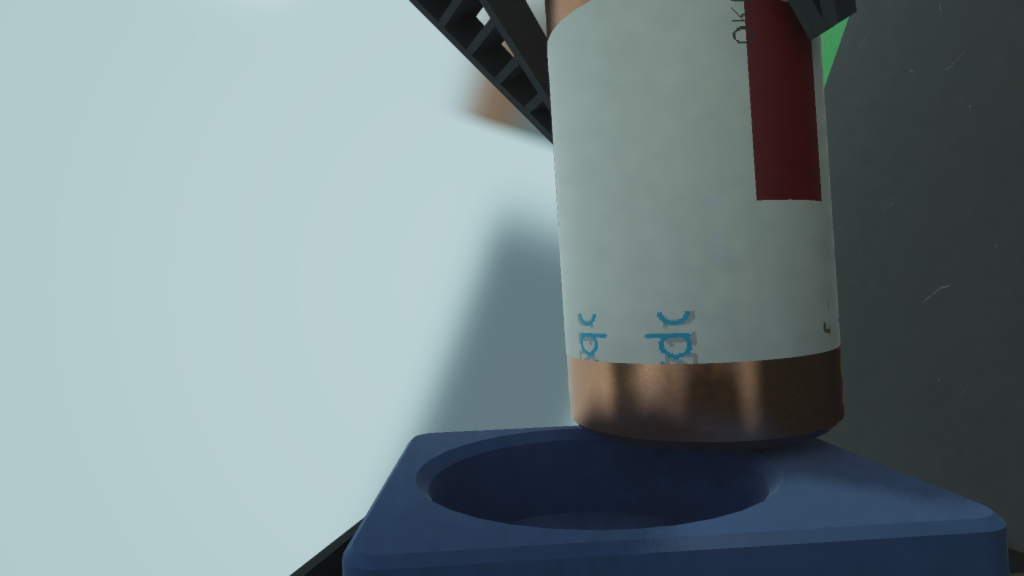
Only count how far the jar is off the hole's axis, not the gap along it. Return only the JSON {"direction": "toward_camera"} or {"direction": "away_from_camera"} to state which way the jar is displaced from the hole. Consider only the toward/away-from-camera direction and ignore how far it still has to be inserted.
{"direction": "away_from_camera"}
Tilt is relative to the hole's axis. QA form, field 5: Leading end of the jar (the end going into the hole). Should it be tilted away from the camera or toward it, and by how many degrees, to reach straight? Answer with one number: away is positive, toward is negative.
-2°
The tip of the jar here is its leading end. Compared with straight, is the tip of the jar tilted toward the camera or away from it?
The tip is tilted 2° away from the camera.
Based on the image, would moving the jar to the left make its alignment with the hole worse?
No
